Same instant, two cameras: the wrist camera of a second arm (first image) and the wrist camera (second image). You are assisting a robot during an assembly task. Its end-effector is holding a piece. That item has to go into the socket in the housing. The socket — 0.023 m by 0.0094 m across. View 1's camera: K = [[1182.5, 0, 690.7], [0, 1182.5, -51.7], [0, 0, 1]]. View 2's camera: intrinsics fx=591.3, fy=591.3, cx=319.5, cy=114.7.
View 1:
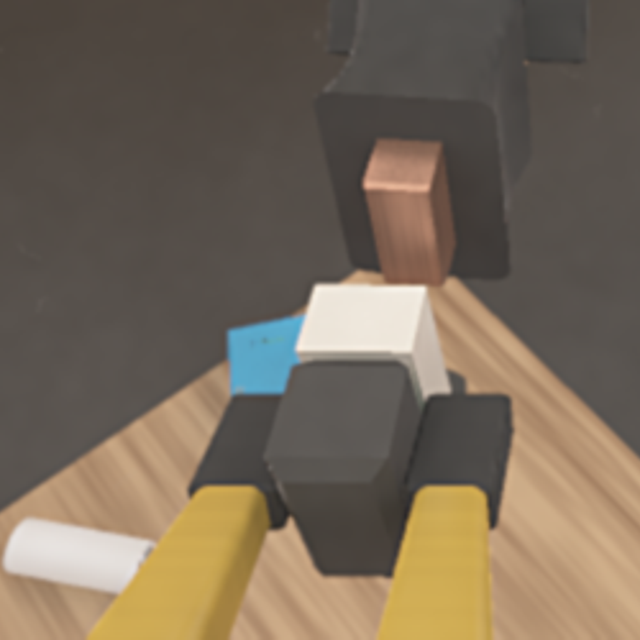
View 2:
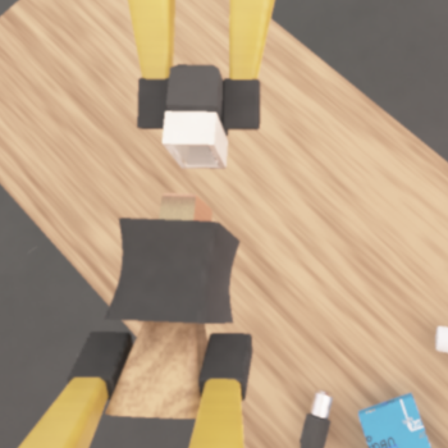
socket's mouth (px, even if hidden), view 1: (388, 348)
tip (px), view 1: (405, 239)
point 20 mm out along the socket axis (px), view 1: (417, 225)
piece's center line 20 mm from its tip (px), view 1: (435, 130)
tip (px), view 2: (189, 201)
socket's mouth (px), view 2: (196, 157)
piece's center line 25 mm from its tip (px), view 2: (178, 297)
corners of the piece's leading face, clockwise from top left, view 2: (163, 193), (195, 194), (211, 209), (183, 208)
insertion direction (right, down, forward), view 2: [0.01, -0.95, 0.33]
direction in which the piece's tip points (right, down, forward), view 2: [0.04, -0.94, 0.33]
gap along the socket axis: 13.9 mm
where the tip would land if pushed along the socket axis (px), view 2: (193, 152)
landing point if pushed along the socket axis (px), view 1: (384, 327)
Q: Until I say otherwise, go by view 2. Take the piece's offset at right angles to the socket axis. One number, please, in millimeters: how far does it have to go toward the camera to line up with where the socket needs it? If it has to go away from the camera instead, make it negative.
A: -4.7 mm
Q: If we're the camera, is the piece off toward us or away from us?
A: toward us
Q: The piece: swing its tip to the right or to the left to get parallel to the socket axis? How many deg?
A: 2 deg left
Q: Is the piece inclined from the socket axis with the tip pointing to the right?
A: yes
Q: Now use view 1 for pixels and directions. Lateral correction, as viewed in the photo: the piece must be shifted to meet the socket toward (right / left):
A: Right
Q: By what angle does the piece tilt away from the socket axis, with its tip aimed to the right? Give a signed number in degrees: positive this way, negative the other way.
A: -2
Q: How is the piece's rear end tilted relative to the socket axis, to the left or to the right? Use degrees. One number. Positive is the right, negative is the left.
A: 2
